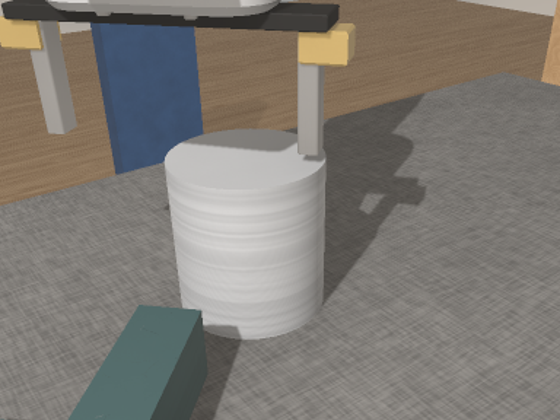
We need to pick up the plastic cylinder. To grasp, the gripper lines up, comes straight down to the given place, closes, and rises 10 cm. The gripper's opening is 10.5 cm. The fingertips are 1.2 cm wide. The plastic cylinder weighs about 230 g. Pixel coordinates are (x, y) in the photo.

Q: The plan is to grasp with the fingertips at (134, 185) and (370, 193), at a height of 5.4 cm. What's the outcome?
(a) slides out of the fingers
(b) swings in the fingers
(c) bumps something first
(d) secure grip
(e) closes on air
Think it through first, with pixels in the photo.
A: Way in: clear.
The fingers overlap it by 1.7 cm from their tips.
Width at the pads: 6.6 cm
Once gripped, the pads press on it head-on.
Weight: about 230 g
Center of mass: (249, 230), 0.5 cm horizontally from the middle of where it's gripped
The pads can hold that.
Answer: d
